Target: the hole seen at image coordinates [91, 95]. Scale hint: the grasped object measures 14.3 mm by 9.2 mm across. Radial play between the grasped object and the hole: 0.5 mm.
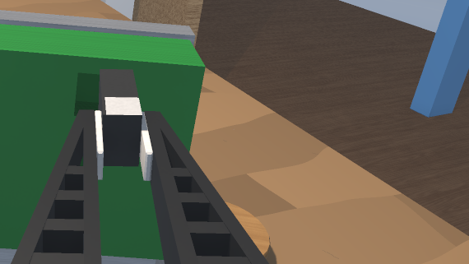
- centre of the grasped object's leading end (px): (115, 92)
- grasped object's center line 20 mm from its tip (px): (119, 130)
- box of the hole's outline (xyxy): [73, 72, 110, 118]
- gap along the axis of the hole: 0.016 m
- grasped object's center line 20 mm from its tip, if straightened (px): (120, 127)
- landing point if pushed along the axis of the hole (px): (111, 70)
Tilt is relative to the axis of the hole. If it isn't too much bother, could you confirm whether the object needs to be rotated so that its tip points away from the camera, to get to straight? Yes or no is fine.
Yes
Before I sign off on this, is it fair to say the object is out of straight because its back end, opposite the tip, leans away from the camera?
Yes
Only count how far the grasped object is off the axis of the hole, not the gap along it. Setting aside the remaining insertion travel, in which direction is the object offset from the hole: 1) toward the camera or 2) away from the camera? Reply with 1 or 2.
1
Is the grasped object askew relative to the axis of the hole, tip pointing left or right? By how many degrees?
right, 1°
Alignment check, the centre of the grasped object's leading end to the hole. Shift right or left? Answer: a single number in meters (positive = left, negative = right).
0.007
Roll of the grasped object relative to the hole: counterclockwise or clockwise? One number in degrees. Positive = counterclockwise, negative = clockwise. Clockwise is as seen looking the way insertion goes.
4
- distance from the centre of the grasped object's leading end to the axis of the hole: 0.011 m
